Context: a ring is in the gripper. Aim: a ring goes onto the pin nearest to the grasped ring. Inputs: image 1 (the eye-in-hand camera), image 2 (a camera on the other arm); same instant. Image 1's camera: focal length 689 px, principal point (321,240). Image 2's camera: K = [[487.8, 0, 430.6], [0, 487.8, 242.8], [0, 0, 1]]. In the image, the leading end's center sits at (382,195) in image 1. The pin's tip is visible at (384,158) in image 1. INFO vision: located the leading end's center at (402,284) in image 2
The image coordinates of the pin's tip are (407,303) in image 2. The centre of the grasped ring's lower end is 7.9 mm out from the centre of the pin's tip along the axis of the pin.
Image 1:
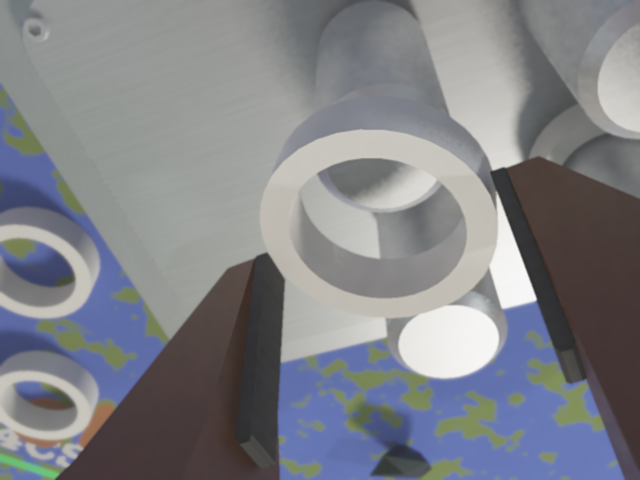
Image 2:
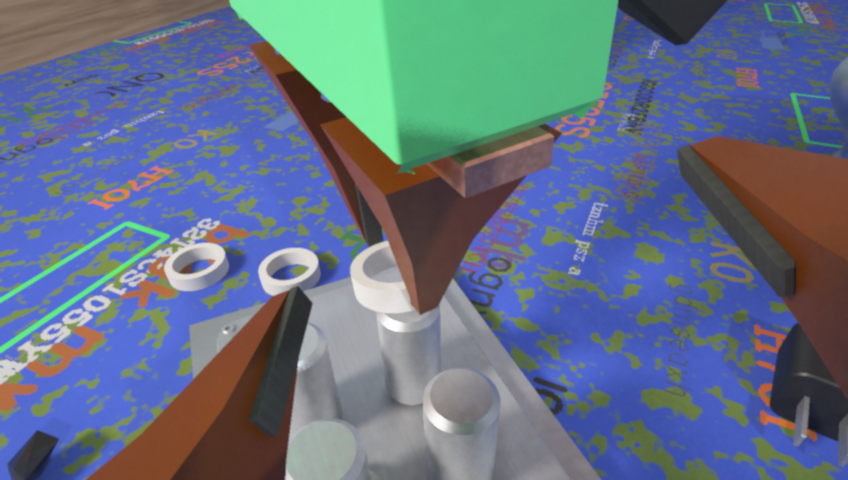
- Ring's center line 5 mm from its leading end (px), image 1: (378,217)
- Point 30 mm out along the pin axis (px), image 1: (401,293)
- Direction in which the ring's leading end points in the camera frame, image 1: [0.16, -0.63, 0.76]
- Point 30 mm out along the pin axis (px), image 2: (402,228)
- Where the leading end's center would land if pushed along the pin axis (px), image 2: (403,302)
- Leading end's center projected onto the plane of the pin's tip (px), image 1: (379,166)
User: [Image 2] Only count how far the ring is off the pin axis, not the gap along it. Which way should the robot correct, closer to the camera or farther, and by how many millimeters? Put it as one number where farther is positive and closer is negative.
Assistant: -0.8 mm
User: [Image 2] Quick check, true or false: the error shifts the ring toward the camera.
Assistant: False
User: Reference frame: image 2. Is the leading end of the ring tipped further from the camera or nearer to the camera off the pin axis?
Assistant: Nearer
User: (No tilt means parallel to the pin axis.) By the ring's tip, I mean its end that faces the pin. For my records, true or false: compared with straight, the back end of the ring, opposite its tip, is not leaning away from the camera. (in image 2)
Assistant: False
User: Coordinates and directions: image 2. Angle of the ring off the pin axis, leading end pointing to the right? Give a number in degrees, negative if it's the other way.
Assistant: 4
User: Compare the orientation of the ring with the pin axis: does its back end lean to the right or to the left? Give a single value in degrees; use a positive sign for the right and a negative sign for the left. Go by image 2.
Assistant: -4
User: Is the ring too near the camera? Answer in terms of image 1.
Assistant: No
